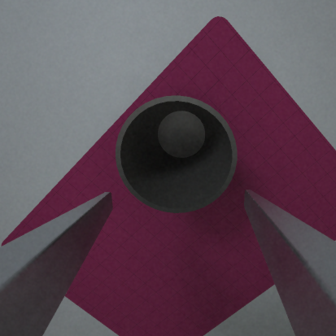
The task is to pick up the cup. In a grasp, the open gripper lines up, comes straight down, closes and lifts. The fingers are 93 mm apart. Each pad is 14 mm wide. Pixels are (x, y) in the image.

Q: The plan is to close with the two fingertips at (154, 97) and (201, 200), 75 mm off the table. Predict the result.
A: It's held firmly, and lifts cleanly.
